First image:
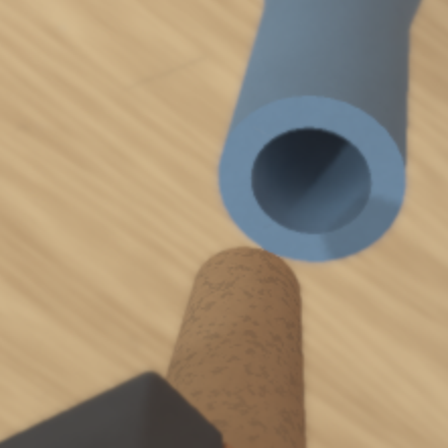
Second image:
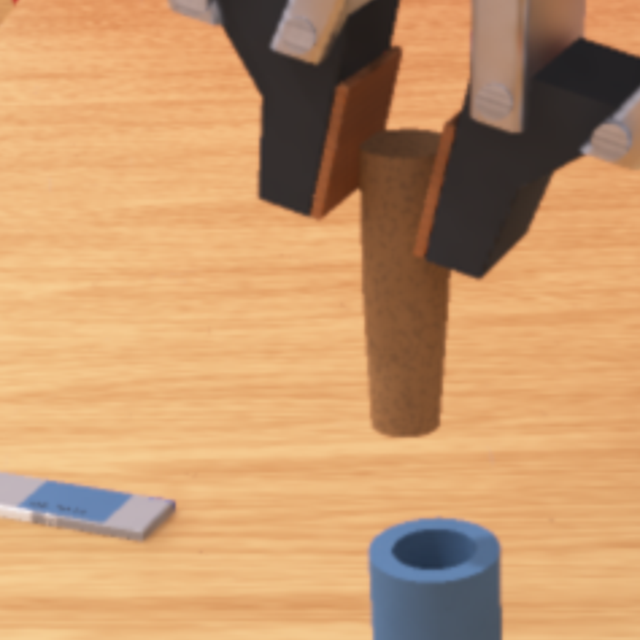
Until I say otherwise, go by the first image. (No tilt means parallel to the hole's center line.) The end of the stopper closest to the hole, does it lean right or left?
It leans left.
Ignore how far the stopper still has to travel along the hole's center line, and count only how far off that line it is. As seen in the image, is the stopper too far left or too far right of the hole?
Too far left
